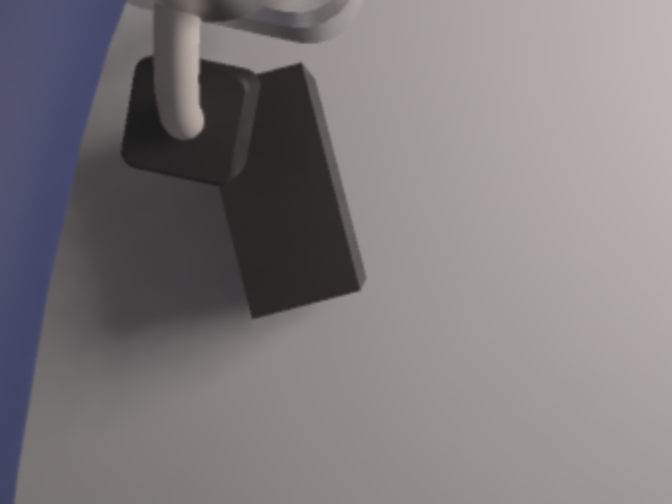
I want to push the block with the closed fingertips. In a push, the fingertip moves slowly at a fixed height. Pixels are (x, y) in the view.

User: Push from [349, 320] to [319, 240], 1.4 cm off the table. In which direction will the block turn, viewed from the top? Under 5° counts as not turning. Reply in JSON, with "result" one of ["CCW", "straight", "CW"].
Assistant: {"result": "straight"}
